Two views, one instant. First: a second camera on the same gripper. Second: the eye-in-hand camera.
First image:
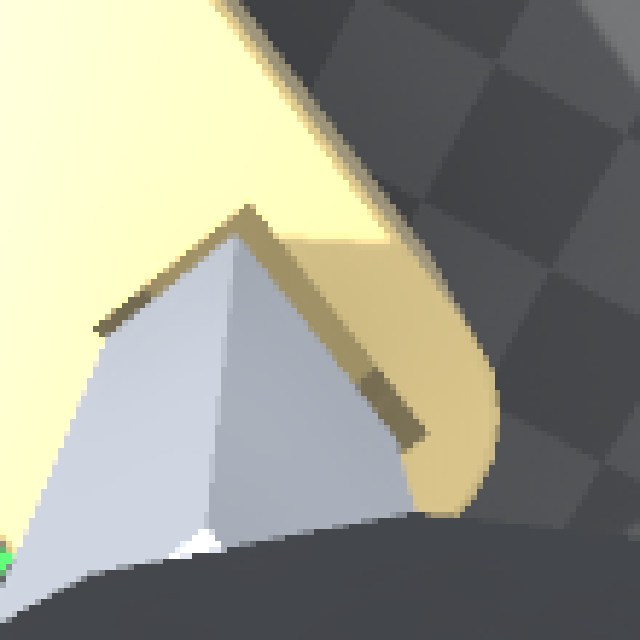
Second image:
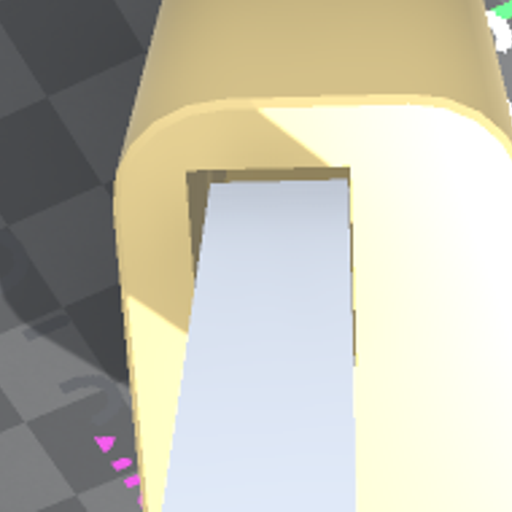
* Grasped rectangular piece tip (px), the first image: [251, 389]
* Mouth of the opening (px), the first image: [262, 381]
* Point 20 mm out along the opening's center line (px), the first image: [261, 433]
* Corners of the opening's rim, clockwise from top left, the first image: [92, 327], [249, 200], [429, 434], [273, 551]
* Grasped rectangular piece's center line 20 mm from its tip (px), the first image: [250, 442]
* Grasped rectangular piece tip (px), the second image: [283, 272]
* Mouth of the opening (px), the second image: [273, 271]
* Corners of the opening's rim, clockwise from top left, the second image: [185, 170], [350, 166], [356, 366], [200, 370]
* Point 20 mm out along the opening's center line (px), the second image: [265, 405]
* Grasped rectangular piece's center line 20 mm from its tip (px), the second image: [276, 406]
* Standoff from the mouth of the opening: 0.2 mm
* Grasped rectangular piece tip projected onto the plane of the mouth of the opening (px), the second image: [283, 271]
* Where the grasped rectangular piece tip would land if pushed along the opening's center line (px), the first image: [251, 388]
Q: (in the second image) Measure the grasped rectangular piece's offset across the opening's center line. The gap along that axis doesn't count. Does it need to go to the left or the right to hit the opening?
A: left
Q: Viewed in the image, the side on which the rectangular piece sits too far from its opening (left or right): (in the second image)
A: Right
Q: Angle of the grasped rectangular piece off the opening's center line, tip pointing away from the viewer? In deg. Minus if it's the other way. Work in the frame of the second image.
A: +0.1
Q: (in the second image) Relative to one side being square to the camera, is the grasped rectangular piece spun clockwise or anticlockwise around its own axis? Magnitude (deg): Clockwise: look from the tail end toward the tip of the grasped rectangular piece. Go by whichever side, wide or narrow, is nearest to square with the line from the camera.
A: 5.1° anticlockwise
